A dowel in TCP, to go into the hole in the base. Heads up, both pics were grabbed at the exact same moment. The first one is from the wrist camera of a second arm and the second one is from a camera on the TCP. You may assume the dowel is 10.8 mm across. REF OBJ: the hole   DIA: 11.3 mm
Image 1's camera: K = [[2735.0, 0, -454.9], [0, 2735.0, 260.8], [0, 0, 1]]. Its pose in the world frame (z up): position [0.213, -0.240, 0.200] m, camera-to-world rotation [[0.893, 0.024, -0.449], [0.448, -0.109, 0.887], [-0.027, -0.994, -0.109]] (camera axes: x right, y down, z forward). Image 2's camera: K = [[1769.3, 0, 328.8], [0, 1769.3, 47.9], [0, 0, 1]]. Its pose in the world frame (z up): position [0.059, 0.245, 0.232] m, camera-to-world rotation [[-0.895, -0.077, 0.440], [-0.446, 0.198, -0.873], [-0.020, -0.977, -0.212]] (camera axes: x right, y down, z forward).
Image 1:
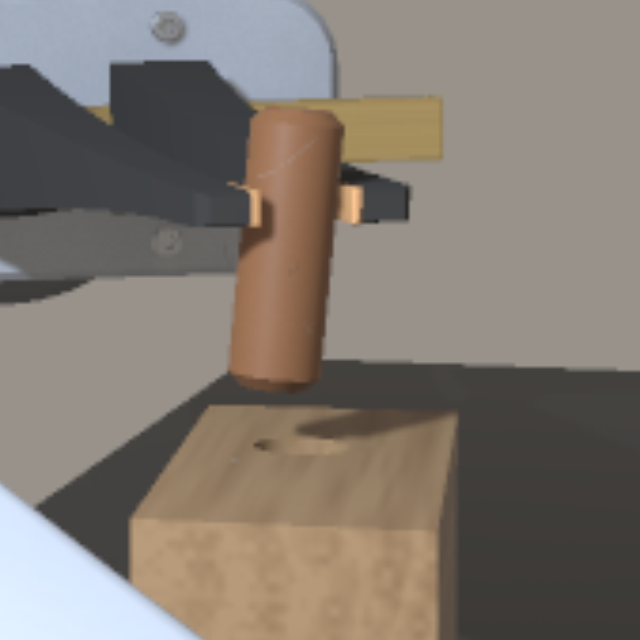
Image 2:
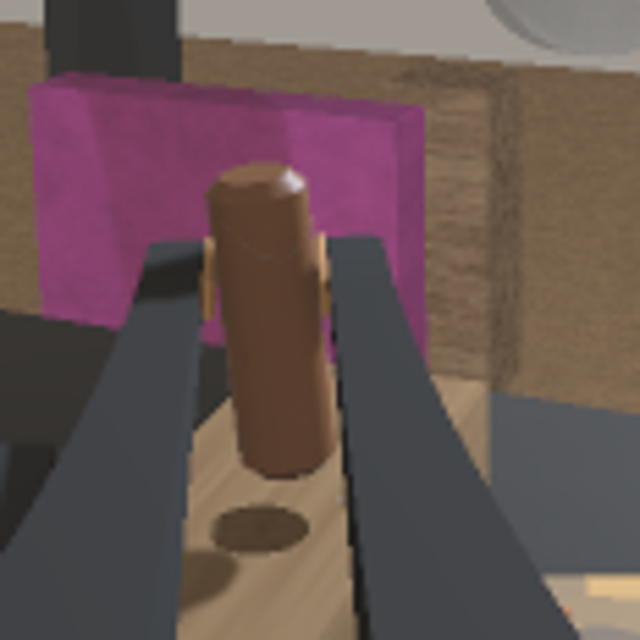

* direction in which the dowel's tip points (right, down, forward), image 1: [-0.06, 0.99, 0.11]
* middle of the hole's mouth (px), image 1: (302, 445)
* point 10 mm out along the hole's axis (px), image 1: (302, 363)
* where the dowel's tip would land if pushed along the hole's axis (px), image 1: (272, 447)
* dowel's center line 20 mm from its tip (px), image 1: (288, 221)
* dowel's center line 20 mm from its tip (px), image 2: (268, 292)

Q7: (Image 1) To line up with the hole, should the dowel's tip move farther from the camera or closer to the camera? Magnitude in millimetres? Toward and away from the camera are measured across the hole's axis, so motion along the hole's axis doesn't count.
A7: 1.5 mm farther
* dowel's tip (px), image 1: (272, 387)

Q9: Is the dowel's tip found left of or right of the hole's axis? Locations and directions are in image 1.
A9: left
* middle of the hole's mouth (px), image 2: (257, 529)
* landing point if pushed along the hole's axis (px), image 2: (291, 526)
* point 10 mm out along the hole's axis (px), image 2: (255, 444)
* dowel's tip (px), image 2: (289, 464)
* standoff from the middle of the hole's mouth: 7.3 mm

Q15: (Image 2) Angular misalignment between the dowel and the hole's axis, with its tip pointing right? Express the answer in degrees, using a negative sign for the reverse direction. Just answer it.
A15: 5

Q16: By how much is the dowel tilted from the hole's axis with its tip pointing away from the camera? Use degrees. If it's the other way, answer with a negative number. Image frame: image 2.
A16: 0
